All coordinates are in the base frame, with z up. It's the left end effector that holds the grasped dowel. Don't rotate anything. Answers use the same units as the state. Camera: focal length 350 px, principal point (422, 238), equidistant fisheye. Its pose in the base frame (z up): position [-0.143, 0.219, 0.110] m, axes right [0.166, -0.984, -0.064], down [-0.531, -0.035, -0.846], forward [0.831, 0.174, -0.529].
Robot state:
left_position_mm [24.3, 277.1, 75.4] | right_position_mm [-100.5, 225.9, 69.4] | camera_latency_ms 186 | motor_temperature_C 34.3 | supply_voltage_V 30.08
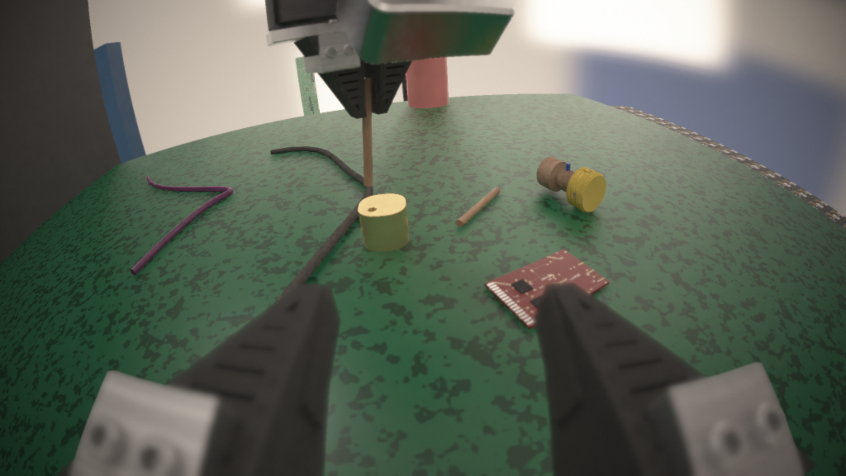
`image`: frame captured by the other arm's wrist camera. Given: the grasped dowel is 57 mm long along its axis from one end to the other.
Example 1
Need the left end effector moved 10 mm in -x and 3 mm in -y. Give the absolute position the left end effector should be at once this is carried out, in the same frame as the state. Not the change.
[14.3, 274.1, 75.4]

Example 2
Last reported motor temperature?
34.3 C
